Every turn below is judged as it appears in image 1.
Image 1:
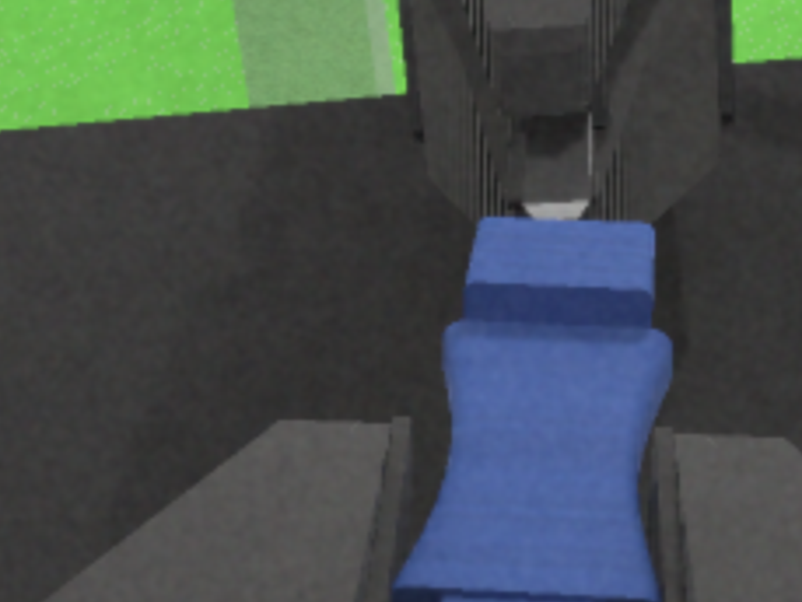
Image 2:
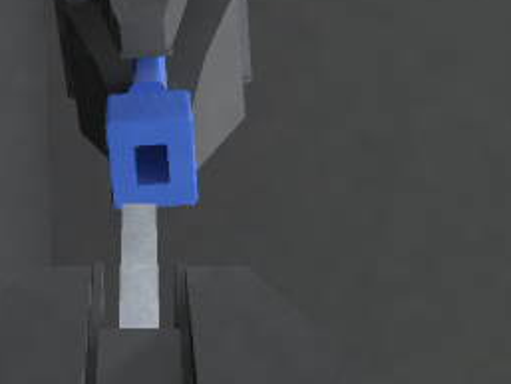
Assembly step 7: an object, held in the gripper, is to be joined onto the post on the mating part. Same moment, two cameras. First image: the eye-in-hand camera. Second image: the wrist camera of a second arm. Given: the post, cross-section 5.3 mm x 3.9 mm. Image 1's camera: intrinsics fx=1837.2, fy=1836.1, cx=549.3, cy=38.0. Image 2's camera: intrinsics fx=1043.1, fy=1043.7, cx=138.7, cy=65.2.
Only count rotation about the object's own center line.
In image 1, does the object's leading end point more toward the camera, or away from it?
away
